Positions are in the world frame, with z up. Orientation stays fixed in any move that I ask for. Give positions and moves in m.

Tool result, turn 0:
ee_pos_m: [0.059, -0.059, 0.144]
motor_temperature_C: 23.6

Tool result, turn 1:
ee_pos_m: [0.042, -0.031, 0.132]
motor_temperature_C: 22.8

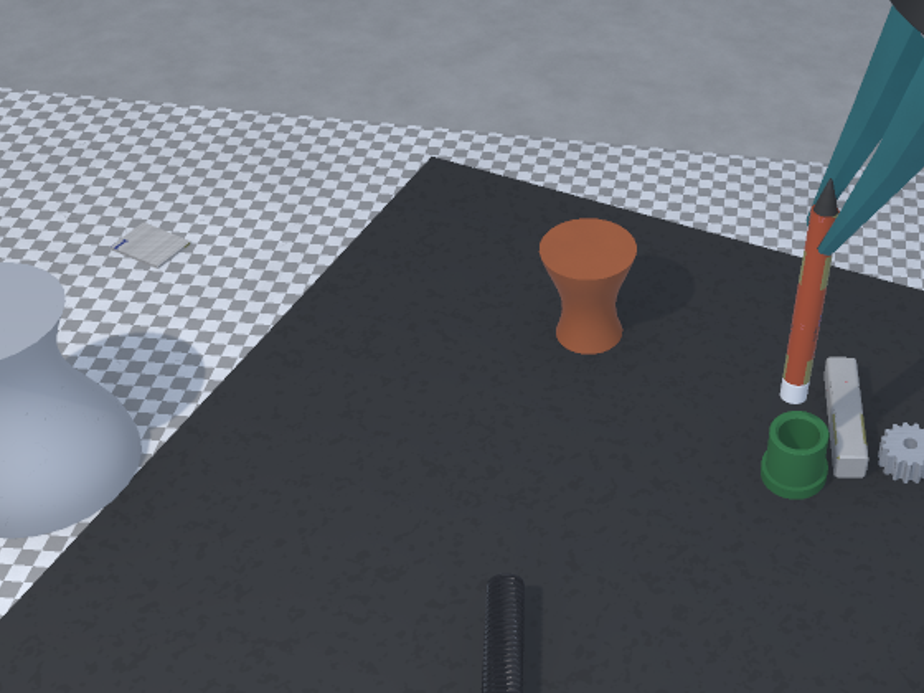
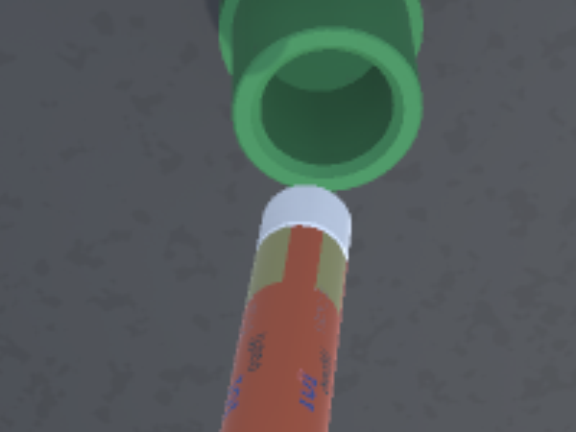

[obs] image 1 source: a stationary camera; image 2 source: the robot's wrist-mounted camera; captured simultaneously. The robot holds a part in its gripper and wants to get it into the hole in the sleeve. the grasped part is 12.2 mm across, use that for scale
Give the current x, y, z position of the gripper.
[0.042, -0.031, 0.132]
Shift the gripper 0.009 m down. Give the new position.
[0.042, -0.031, 0.123]
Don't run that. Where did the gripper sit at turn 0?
[0.059, -0.059, 0.144]
